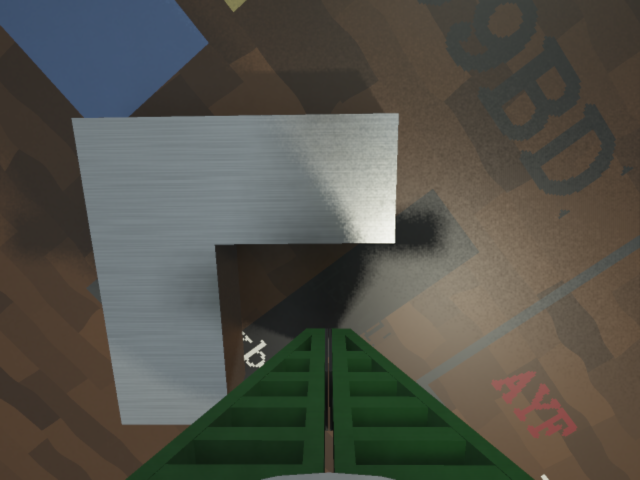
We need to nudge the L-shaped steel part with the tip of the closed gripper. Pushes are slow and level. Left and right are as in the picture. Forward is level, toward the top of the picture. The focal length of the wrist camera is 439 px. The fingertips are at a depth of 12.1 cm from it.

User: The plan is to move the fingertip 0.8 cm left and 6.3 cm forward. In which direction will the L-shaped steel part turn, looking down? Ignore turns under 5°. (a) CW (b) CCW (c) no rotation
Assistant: b

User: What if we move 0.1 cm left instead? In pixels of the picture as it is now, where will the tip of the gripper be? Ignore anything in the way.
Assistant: (325, 355)

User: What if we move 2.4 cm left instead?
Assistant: (241, 353)
